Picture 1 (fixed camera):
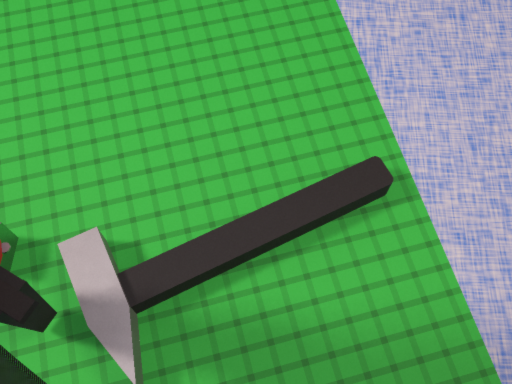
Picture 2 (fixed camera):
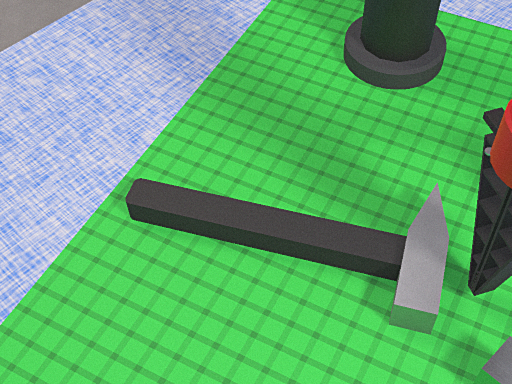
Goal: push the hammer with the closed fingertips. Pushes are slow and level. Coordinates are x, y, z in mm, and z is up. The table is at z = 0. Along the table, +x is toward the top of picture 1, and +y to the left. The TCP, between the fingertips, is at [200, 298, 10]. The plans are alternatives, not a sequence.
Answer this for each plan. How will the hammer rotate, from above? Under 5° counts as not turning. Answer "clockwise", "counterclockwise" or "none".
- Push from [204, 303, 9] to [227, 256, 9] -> clockwise
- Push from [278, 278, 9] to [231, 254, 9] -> none
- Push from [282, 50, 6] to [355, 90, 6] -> counterclockwise
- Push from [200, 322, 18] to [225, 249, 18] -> clockwise
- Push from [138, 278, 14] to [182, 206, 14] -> counterclockwise
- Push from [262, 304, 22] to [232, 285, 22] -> counterclockwise
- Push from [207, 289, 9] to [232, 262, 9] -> clockwise
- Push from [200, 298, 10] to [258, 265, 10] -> clockwise
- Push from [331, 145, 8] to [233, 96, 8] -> clockwise
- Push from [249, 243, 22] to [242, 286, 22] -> counterclockwise
